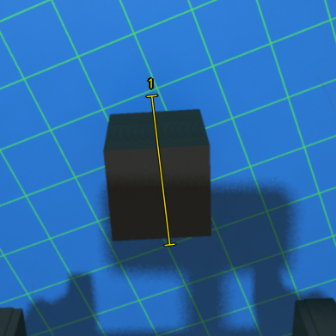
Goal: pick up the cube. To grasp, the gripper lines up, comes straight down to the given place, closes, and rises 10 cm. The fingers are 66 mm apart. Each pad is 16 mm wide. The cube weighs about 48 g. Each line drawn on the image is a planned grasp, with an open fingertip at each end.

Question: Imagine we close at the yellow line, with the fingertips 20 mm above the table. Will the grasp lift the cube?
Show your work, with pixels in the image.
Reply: Open fingertips: (151, 96) and (169, 244)
Way in: clear.
The fingers overlap it by 17 mm from their tips.
Width at the pads: 37 mm
Once gripped, the pads press on it head-on.
Weight: about 48 g
Center of mass: (158, 172), 1 mm horizontally from the middle of where it's gripped
The pads can hold that.
Answer: Yes.
